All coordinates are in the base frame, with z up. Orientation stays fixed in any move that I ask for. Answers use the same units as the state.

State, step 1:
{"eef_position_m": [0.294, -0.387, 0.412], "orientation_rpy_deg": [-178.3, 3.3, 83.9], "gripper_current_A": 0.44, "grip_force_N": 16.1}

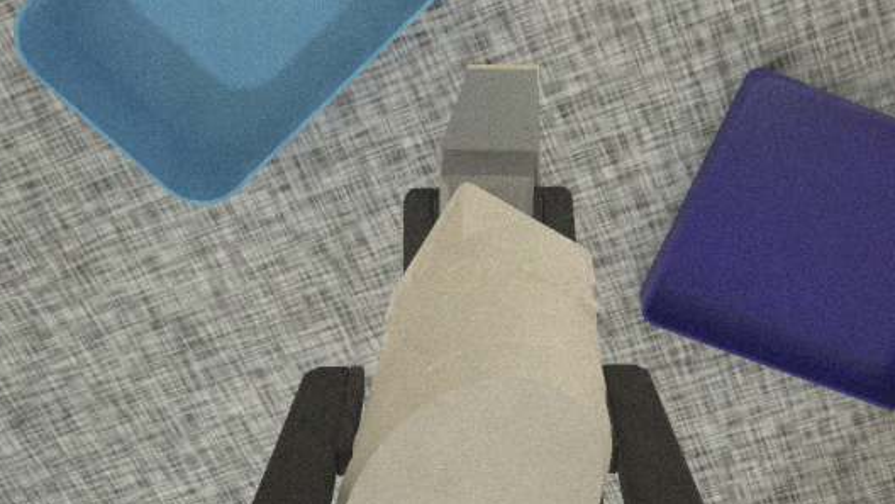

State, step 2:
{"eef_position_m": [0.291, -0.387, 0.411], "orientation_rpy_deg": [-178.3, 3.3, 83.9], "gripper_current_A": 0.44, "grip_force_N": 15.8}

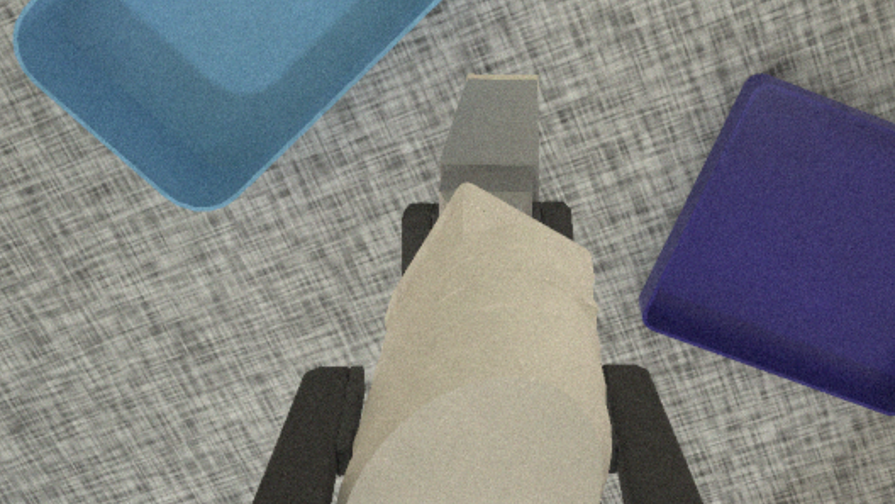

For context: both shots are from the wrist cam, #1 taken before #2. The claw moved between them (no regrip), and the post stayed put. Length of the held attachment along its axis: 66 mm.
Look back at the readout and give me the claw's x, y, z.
[0.291, -0.387, 0.411]

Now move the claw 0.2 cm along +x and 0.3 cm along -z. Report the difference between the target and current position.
[0.002, 0.000, -0.003]
